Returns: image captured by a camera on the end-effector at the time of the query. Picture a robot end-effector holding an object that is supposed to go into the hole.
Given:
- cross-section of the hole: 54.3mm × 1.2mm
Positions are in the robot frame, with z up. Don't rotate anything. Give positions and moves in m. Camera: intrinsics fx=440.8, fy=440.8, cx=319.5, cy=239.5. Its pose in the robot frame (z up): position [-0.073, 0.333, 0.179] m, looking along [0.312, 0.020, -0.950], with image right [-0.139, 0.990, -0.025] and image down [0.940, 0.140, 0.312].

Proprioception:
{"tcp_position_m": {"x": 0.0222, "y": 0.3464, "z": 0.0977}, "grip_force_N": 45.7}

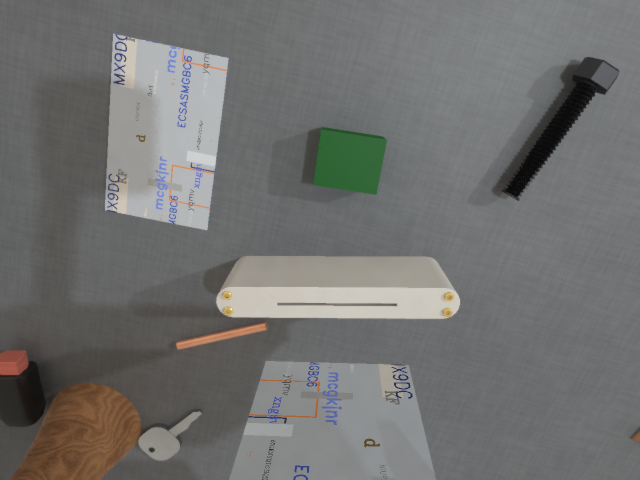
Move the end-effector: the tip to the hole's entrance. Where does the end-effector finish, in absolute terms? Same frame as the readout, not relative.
{"x": 0.0159, "y": 0.3458, "z": 0.0610}

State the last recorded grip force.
45.7 N

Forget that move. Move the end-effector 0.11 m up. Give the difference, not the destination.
{"x": 0.0000, "y": 0.0000, "z": 0.1100}
